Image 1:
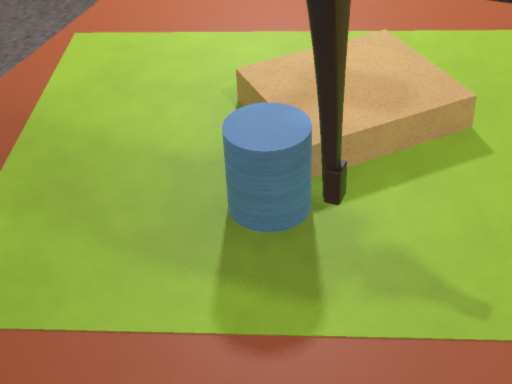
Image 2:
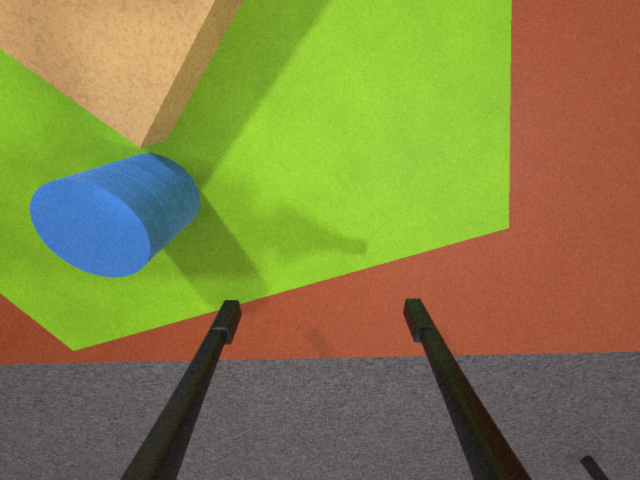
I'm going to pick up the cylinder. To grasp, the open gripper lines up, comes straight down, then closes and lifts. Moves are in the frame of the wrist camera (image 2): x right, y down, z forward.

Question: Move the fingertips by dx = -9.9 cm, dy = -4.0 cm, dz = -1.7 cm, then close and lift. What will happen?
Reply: It's held firmly, and lifts cleanly.
